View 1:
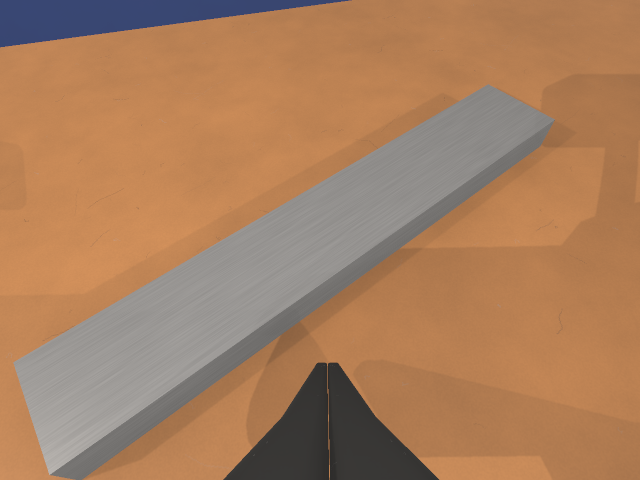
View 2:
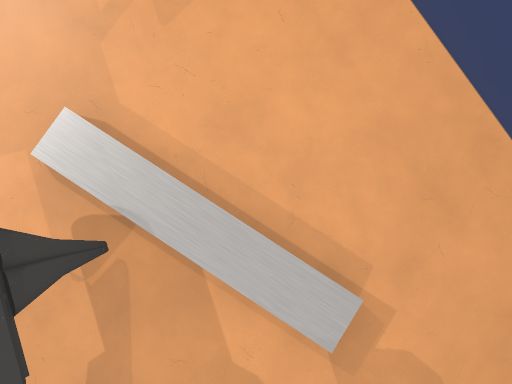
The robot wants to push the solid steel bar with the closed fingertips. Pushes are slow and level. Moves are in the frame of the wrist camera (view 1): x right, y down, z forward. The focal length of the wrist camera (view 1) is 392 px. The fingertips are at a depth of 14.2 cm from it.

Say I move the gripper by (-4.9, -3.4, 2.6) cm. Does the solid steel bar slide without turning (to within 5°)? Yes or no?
No
